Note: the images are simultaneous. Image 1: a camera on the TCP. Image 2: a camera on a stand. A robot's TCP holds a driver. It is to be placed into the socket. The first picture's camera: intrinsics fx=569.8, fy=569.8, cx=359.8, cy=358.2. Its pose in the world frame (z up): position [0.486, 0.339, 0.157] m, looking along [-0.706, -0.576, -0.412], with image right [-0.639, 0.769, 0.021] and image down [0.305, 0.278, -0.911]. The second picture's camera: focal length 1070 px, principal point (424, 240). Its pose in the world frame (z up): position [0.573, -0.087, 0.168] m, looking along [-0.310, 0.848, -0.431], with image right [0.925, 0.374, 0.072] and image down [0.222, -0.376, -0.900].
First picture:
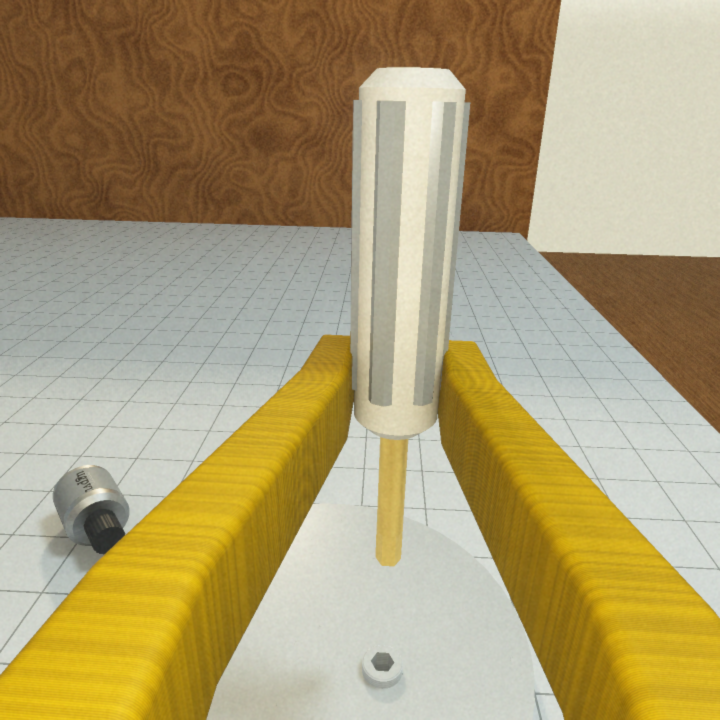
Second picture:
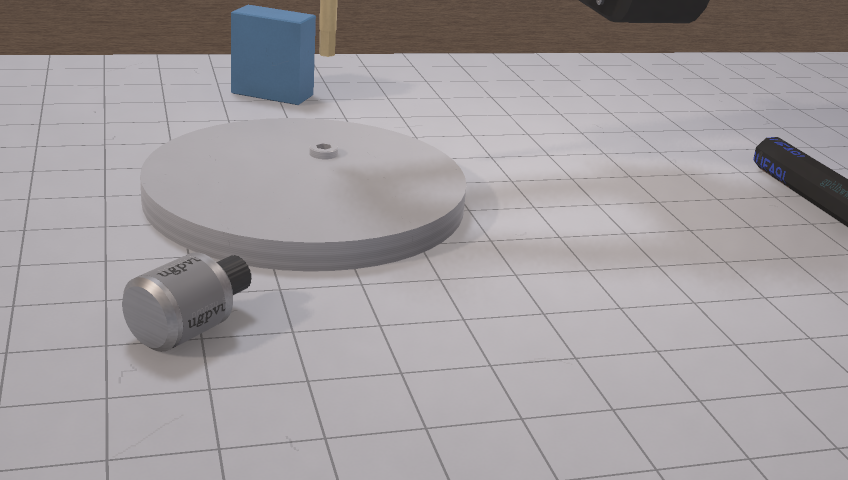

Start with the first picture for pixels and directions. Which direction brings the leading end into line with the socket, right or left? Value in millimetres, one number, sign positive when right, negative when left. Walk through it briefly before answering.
Leading end at (388, 559), socket at (382, 661)
Gap along the axis ≈ 37.6 mm
Pushed straight in, it lands at (382, 661)
Its miss has a component of 0.1 px right
Scale that way ≈ 3.57 px/mm
Offset = 0.1 / 3.57 = 0.0 mm
Answer: 0.0
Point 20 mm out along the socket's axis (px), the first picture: (385, 609)
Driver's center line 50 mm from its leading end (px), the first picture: (397, 382)
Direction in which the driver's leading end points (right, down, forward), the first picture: [-0.02, 0.91, 0.41]
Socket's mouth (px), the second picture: (323, 146)
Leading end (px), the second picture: (326, 54)
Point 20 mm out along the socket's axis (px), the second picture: (325, 98)
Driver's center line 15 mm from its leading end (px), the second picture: (328, 16)
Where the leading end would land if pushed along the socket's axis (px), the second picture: (323, 146)
